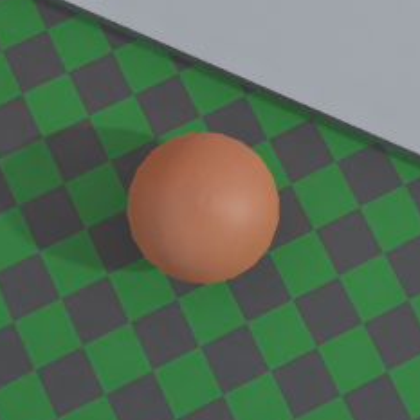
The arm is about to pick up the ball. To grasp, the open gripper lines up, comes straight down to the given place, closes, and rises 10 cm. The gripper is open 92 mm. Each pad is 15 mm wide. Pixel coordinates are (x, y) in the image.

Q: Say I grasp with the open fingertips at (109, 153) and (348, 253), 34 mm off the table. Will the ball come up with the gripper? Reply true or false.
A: true
